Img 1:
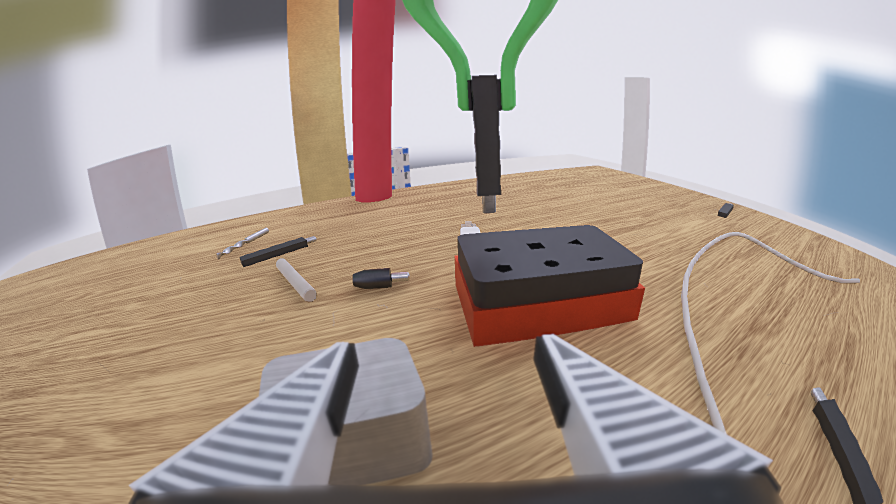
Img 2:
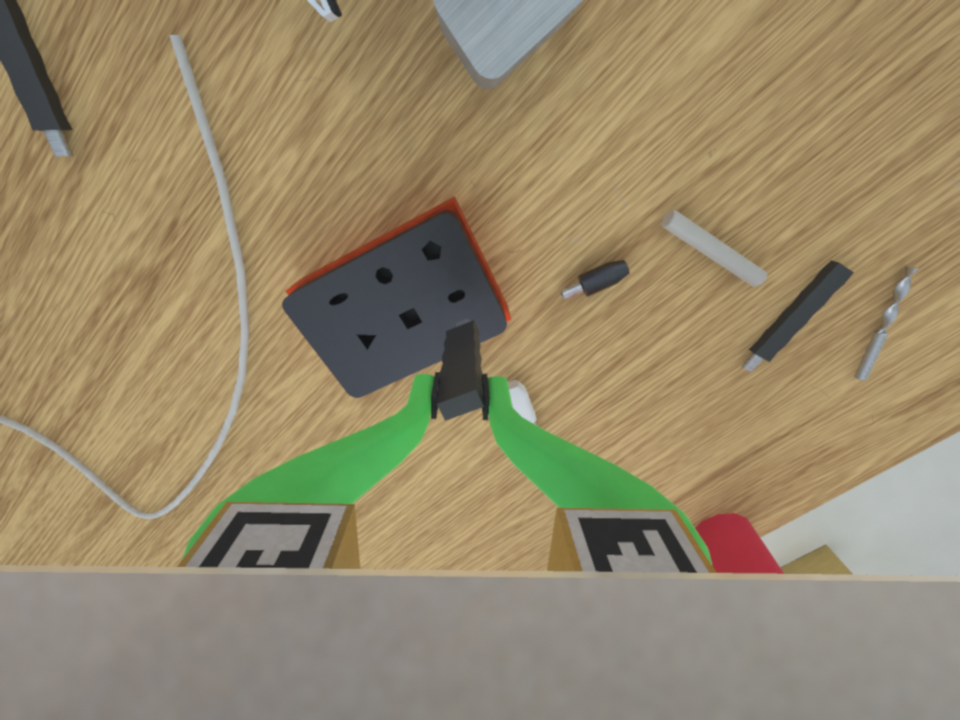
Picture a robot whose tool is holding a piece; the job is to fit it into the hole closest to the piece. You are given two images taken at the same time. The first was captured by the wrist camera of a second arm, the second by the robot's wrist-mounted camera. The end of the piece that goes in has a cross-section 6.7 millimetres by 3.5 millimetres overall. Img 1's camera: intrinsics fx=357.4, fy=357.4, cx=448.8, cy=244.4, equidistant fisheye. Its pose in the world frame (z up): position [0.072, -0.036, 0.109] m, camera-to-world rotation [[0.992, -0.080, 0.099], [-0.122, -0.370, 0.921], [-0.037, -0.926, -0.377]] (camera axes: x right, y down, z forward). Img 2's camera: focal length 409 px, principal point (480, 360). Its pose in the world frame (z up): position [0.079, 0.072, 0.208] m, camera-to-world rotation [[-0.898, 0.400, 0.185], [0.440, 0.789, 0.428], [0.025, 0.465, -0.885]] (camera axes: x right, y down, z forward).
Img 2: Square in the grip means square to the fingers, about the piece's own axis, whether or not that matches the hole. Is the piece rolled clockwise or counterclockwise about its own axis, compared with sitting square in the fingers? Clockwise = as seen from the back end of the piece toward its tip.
Counterclockwise
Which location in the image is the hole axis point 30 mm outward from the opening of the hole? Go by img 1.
(492, 189)
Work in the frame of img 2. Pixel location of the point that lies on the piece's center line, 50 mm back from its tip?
(461, 378)
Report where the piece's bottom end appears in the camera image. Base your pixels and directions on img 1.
(489, 212)
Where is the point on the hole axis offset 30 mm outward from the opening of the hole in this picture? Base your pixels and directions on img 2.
(454, 323)
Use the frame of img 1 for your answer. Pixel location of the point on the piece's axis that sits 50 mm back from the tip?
(485, 109)
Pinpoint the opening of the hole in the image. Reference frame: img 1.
(492, 249)
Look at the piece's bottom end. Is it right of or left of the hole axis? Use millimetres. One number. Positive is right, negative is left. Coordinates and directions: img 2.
3
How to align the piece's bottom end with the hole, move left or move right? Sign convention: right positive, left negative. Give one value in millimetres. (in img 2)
-3
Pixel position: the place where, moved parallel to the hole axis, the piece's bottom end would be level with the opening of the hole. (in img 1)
(489, 244)
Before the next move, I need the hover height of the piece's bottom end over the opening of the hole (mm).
17 mm
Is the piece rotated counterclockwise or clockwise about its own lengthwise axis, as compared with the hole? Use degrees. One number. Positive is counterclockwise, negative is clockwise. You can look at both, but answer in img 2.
-4
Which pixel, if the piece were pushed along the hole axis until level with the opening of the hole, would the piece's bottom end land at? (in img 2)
(463, 308)
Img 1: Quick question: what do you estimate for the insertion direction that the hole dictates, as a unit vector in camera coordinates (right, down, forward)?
[0.04, 0.93, 0.38]
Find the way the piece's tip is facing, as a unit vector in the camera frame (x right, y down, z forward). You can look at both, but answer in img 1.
[0.07, 0.89, 0.45]
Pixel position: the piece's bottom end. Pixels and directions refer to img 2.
(463, 324)
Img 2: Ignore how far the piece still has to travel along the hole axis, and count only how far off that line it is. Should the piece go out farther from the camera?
No
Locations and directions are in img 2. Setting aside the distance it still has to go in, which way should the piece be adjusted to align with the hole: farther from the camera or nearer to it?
Nearer
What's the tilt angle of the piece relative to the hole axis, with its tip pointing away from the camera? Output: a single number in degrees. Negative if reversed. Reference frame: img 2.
5
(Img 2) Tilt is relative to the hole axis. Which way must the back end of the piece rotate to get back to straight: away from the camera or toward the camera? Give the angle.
Away from the camera, 5°
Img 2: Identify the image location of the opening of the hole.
(456, 296)
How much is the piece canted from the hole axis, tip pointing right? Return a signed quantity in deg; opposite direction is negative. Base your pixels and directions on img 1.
1
